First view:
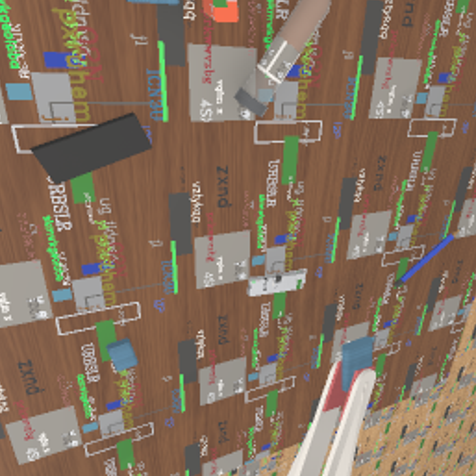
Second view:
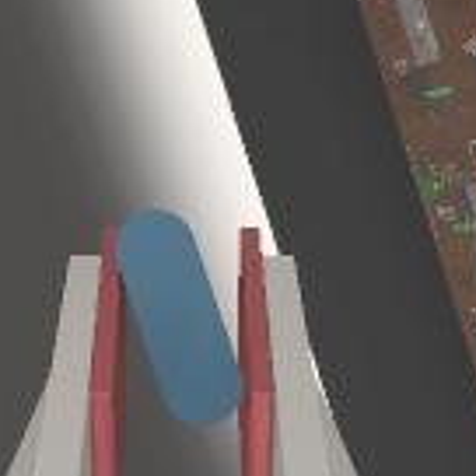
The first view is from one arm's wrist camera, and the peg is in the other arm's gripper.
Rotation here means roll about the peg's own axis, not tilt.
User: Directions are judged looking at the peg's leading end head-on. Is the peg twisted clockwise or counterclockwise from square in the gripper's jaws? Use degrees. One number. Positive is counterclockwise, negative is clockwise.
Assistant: -19
